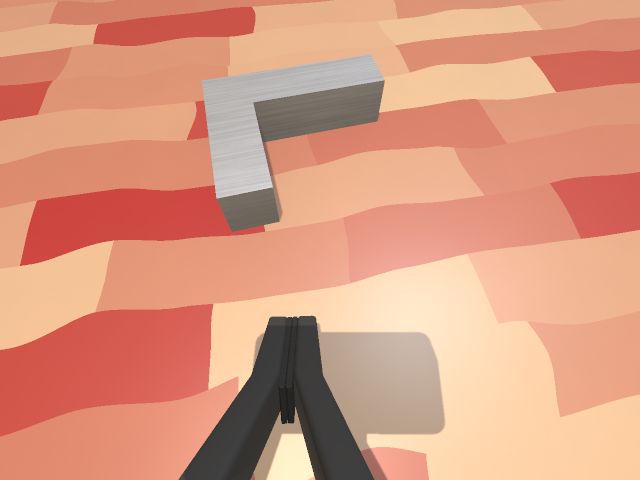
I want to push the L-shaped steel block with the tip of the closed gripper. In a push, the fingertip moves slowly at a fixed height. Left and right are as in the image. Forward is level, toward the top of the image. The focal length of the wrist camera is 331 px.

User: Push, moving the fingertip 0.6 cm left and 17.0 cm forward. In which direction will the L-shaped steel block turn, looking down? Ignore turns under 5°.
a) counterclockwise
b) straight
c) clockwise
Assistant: a

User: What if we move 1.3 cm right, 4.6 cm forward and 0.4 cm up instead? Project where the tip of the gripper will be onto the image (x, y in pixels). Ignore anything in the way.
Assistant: [325, 225]

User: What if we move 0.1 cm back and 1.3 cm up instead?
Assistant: [290, 328]
